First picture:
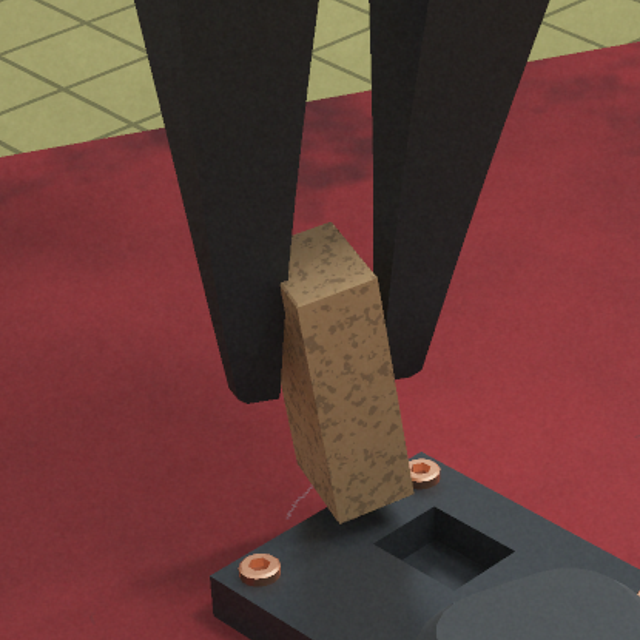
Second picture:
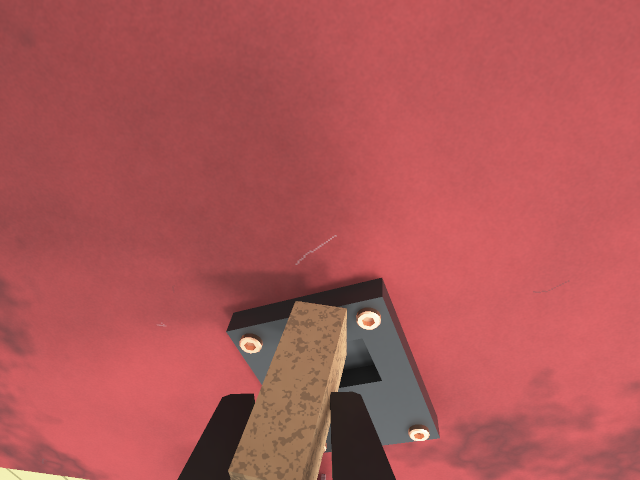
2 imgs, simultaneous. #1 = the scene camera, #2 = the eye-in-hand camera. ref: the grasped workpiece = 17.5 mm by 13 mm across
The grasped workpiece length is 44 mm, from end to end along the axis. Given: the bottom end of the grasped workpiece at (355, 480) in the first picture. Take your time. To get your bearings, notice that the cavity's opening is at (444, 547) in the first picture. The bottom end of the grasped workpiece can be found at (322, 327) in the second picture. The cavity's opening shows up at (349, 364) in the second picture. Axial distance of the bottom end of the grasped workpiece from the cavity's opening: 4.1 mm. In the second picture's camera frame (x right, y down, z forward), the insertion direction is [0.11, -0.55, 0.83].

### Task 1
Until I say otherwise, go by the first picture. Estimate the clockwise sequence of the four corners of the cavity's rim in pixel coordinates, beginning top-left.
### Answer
(372, 543), (434, 506), (515, 551), (454, 590)
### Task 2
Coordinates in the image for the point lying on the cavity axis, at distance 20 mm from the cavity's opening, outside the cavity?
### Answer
(440, 442)
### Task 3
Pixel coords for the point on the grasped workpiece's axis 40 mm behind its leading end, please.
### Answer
(318, 282)
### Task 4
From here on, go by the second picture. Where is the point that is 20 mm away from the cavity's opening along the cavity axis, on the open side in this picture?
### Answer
(345, 426)
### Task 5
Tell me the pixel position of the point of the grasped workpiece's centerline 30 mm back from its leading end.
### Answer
(289, 434)
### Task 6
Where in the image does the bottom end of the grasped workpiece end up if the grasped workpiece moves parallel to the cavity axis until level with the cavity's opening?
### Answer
(323, 316)
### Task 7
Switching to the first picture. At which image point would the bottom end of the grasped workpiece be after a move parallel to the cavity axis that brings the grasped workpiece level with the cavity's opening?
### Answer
(356, 500)
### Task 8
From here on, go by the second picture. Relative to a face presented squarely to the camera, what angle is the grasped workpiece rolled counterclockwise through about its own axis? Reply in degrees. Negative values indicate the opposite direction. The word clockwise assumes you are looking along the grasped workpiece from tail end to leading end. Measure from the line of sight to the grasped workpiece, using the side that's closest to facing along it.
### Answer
+13
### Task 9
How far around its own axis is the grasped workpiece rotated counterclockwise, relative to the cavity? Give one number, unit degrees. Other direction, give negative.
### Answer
-20
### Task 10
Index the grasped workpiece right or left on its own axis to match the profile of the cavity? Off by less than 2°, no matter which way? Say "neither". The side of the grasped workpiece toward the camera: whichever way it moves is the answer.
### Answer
left
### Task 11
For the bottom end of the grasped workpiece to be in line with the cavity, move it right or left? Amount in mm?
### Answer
right, 8.5 mm
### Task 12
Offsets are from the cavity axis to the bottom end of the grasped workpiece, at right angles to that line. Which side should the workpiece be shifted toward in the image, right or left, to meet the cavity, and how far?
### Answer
Right, 8.5 mm
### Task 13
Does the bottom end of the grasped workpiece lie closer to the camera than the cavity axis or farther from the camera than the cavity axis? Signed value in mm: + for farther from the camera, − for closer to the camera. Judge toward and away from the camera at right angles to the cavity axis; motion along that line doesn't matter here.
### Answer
-17.5
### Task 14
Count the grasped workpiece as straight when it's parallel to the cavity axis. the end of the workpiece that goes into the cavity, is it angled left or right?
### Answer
right
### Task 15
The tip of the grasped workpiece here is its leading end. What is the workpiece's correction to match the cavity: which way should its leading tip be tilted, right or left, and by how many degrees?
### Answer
Left, 7 degrees
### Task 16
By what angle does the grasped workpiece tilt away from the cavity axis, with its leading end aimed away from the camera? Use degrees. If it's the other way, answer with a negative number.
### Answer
-4
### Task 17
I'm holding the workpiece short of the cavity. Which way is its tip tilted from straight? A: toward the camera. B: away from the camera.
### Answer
A
